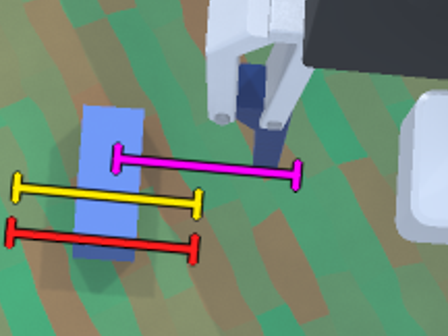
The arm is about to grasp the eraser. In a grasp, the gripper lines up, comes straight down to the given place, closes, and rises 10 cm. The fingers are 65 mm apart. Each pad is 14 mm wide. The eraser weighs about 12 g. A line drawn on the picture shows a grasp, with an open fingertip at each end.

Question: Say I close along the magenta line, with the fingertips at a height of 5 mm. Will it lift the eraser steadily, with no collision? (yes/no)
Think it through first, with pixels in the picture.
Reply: Open fingertips: (117, 158) and (296, 175)
Way in: a finger hits the eraser at (97, 132).
Answer: no
